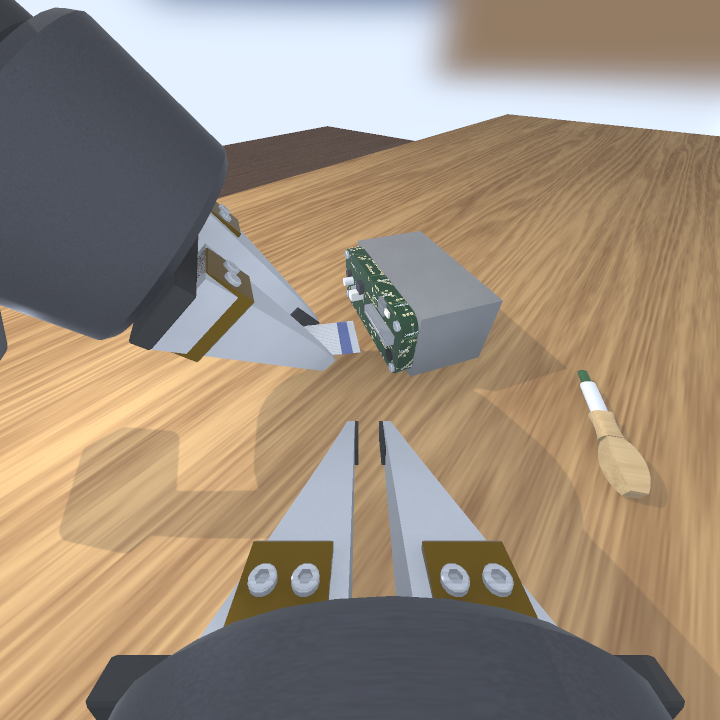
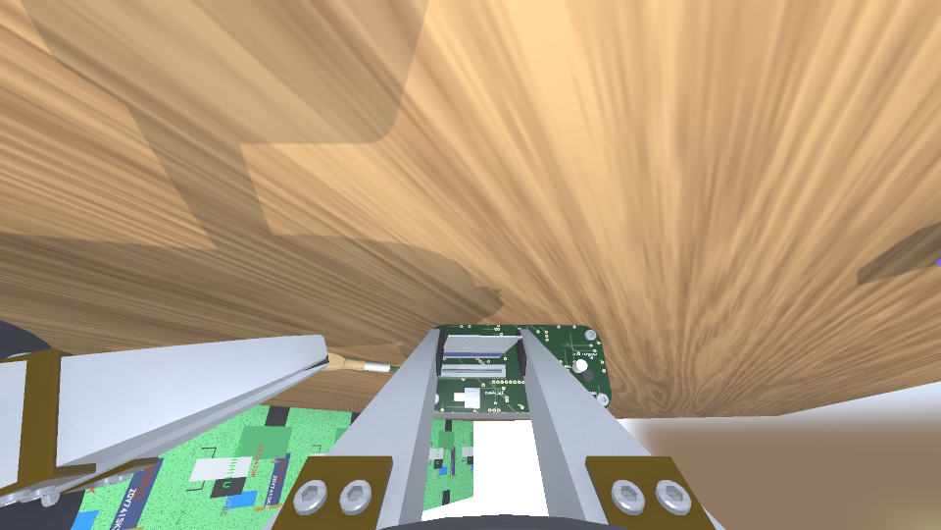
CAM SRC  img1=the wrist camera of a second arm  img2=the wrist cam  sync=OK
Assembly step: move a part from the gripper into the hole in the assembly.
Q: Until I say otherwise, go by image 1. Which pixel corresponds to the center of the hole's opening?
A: (374, 324)

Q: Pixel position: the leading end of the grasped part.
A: (356, 335)

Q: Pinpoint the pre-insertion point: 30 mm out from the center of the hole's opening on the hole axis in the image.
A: (324, 336)

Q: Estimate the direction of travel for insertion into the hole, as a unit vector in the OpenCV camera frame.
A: [0.94, -0.24, 0.24]

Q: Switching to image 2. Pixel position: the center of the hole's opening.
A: (472, 370)

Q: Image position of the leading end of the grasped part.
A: (469, 357)

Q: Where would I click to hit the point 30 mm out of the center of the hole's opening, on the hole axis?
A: (472, 356)

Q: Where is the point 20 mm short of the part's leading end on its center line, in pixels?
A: (478, 345)

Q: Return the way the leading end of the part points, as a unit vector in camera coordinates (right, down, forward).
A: [-0.19, 0.48, 0.86]

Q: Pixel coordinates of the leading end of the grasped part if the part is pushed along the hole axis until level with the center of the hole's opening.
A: (469, 362)

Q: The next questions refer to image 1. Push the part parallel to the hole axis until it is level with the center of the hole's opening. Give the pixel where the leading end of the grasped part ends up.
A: (375, 331)

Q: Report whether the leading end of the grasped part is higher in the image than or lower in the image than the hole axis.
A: Lower

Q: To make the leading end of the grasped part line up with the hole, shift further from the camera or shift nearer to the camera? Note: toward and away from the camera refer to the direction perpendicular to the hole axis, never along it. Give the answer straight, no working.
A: Nearer

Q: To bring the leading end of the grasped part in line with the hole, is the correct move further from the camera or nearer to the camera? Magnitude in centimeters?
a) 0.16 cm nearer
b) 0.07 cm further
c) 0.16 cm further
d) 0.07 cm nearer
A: a

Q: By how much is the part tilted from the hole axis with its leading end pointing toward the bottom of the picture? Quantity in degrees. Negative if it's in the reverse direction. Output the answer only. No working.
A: +6.9

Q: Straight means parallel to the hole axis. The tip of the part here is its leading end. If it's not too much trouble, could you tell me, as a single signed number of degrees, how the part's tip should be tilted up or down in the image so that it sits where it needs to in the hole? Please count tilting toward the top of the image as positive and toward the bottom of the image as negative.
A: +6.9°

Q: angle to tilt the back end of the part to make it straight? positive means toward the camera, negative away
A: +8.3°

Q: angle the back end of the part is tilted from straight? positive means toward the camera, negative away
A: -8.3°

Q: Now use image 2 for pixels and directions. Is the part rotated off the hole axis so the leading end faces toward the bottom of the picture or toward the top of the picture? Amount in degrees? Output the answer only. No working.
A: 0.5 deg down

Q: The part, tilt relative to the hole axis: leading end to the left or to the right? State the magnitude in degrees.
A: 10.8 deg left

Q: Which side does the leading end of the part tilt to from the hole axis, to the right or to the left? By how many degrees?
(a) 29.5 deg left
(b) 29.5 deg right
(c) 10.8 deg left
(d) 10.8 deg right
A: c
